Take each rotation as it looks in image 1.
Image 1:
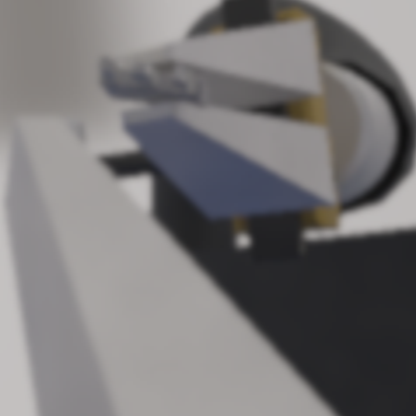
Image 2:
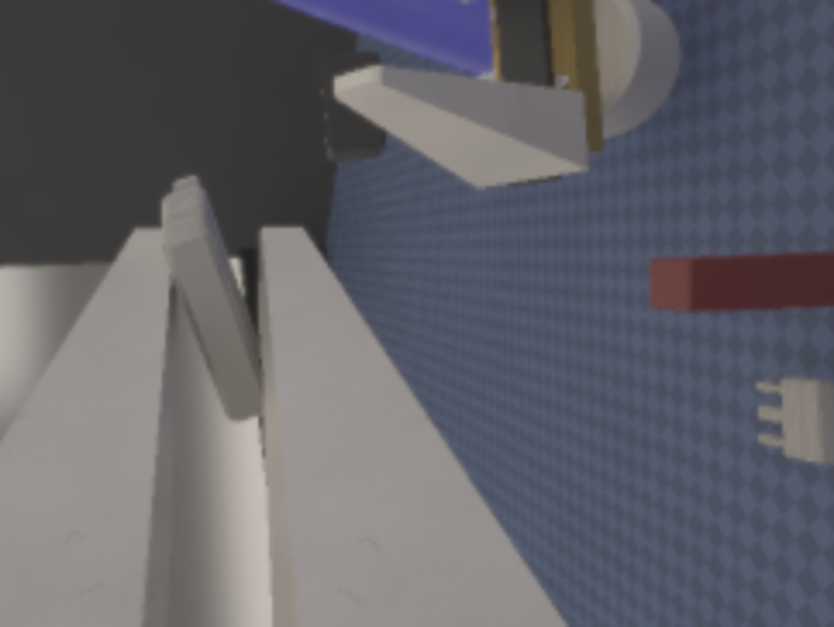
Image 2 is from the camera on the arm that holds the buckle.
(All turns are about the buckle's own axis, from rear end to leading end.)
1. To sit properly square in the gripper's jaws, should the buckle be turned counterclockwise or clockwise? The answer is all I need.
counterclockwise
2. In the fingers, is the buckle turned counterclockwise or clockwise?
clockwise
